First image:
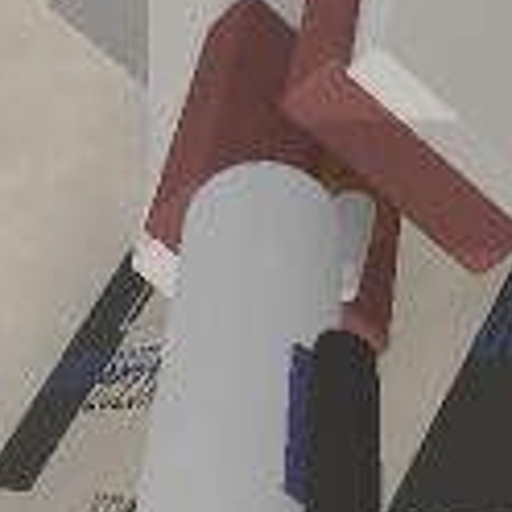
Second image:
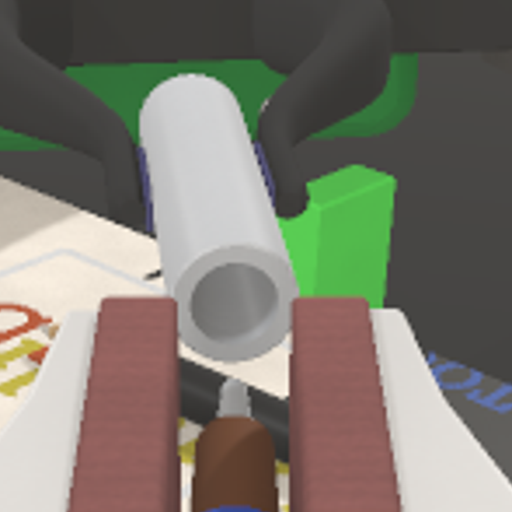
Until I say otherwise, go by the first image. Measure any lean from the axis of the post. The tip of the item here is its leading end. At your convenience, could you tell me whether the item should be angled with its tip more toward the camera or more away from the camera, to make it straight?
Toward

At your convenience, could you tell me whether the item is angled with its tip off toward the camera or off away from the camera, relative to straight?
Away

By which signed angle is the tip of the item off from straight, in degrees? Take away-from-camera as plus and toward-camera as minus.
+4.5°

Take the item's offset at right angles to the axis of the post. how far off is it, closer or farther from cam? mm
closer, 4.8 mm

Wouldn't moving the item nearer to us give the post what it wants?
No

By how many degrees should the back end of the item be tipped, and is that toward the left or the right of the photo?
3.8°, toward the left.

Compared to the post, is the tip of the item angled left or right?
Left.

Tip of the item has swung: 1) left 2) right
1

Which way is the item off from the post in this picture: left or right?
left

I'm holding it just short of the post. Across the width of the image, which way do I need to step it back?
To the right.

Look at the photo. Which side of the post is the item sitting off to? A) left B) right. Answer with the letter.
A
